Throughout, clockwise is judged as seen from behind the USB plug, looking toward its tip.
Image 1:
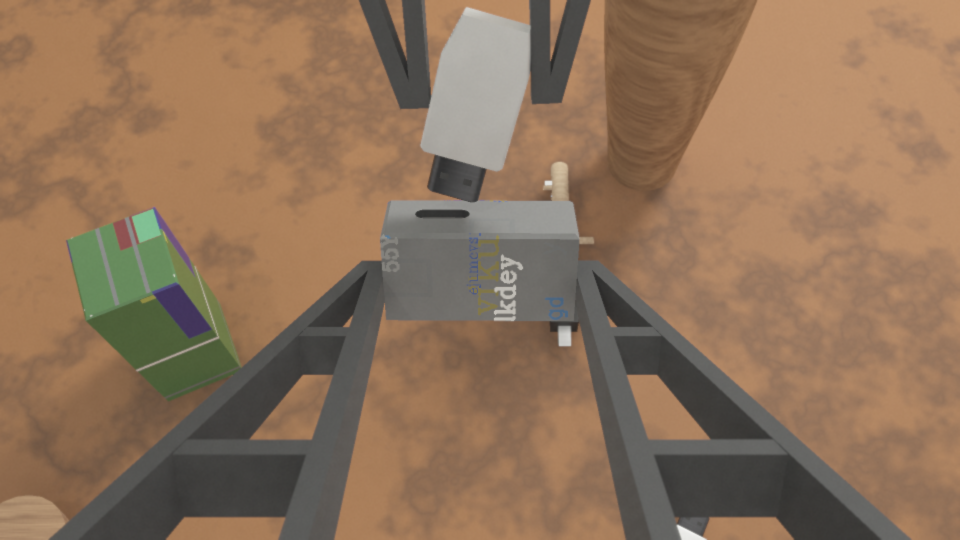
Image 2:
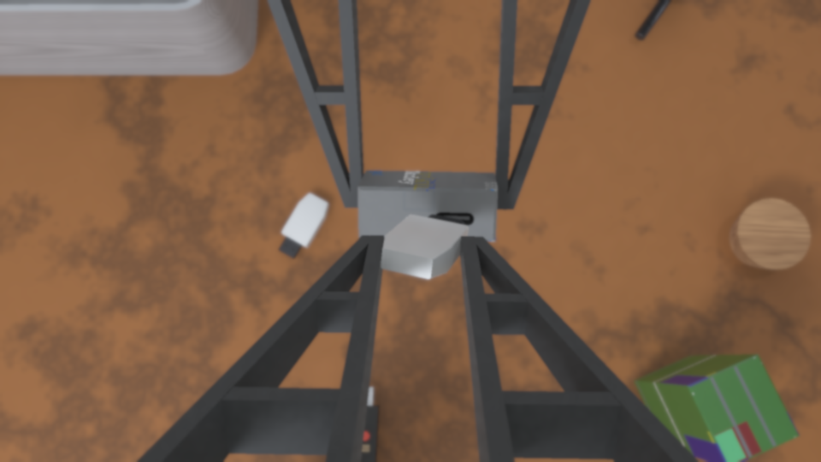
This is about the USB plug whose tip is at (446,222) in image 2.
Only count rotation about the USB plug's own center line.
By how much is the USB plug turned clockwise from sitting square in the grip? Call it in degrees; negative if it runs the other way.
+6
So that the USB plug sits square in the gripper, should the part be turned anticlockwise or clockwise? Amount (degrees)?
6 degrees anticlockwise
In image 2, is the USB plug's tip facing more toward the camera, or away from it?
away
